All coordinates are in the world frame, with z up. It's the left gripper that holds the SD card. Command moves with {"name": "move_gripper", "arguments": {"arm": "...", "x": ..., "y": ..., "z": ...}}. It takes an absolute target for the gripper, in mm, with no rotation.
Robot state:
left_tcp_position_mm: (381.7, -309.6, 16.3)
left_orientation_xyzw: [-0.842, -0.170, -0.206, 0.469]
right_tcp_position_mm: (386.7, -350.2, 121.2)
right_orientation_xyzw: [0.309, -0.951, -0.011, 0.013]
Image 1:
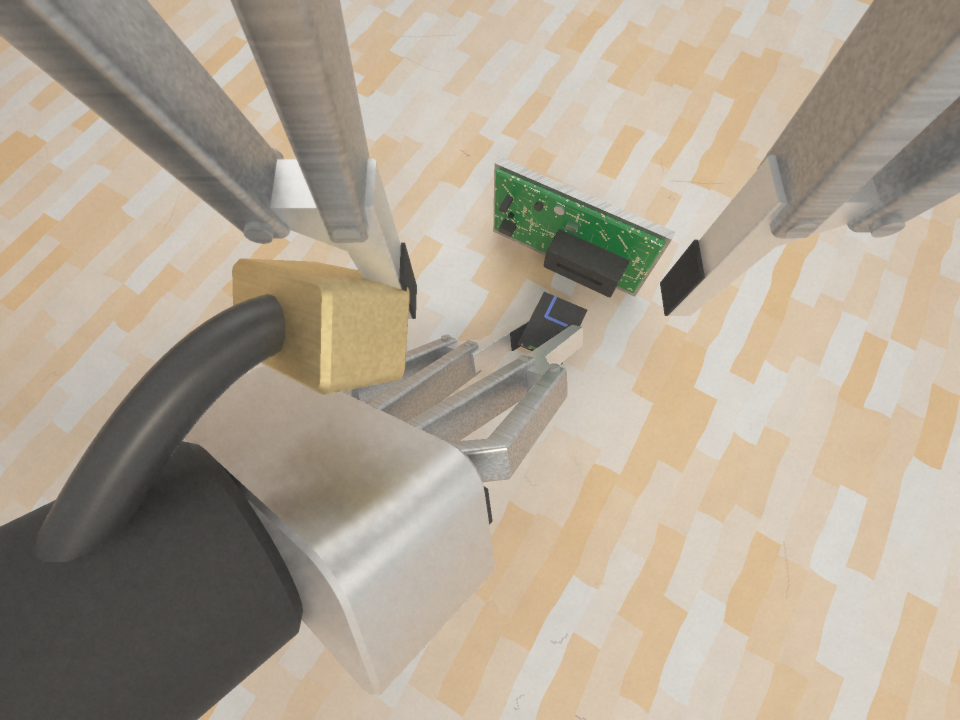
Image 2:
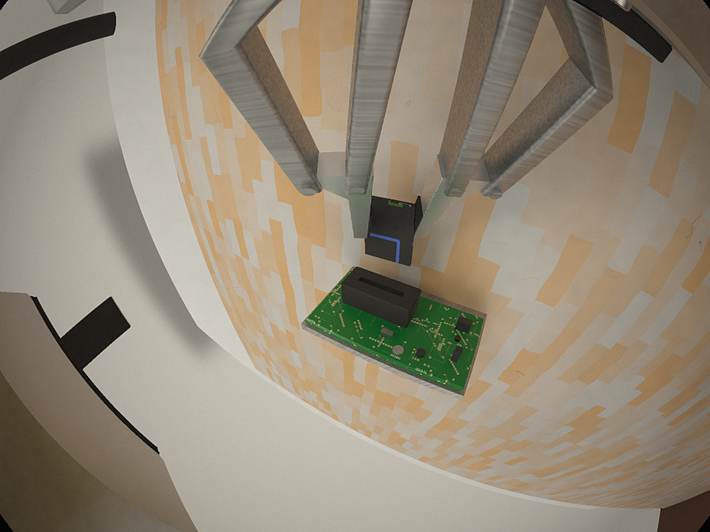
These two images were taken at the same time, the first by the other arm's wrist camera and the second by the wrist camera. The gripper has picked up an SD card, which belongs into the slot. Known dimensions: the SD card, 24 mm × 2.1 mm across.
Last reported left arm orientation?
[-0.842, -0.170, -0.206, 0.469]
